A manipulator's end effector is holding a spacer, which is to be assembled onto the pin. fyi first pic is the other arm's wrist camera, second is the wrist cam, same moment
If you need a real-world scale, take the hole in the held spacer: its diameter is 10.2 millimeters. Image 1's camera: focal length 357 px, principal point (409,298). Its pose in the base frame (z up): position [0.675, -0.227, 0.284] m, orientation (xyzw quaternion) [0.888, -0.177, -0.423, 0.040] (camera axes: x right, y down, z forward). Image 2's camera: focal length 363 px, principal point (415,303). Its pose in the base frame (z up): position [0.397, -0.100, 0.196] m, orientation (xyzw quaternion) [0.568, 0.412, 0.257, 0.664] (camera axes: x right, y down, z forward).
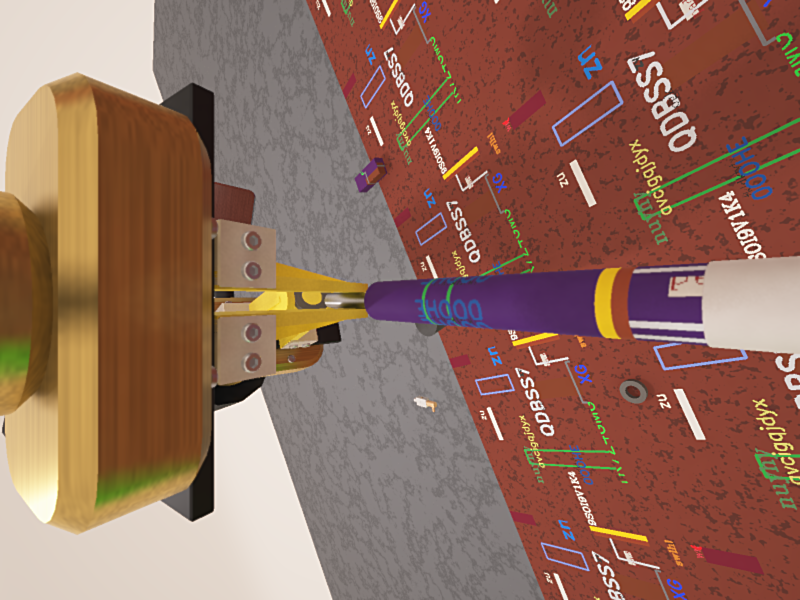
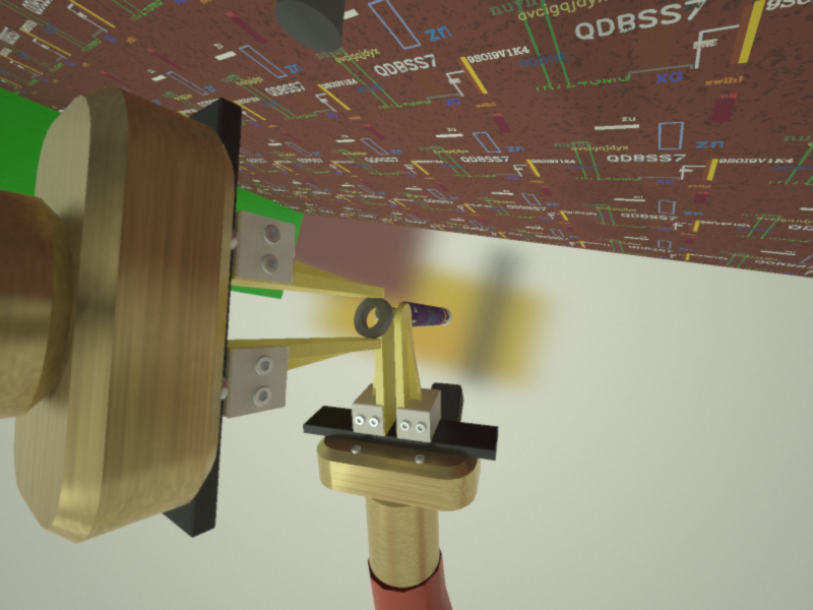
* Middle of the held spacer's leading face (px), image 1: (312,294)
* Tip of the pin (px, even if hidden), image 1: (330,300)
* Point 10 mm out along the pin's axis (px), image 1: (320,300)
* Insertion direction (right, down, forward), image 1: [0.66, 0.00, -0.75]
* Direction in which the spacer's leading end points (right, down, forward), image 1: [0.43, -0.30, -0.85]
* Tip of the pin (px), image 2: (380,313)
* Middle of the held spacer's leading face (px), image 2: (376,318)
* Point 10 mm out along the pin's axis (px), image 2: (372,312)
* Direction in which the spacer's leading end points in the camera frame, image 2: [0.53, 0.30, 0.79]
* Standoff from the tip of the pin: 12.3 mm
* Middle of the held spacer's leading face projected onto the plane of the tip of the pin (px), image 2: (386,318)
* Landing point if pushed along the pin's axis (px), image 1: (325,294)
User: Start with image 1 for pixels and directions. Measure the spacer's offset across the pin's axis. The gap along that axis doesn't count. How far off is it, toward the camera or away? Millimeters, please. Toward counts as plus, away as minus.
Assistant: +2.5 mm
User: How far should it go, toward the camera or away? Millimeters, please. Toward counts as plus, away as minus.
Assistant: -2.5 mm
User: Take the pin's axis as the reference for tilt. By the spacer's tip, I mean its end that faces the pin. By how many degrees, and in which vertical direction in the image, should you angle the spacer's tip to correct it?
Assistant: 18° down
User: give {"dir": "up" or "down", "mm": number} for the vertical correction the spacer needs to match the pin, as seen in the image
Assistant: {"dir": "down", "mm": 2.8}
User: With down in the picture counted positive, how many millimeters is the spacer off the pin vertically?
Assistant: -2.8 mm
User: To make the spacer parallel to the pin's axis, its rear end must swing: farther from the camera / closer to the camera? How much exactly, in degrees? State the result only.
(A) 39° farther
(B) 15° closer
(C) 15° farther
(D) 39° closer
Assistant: B
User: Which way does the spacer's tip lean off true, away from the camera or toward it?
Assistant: Toward
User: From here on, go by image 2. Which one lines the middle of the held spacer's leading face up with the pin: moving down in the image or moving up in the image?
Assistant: Up
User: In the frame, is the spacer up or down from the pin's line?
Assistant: It's down from the line in the frame.
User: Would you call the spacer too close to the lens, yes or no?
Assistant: Yes
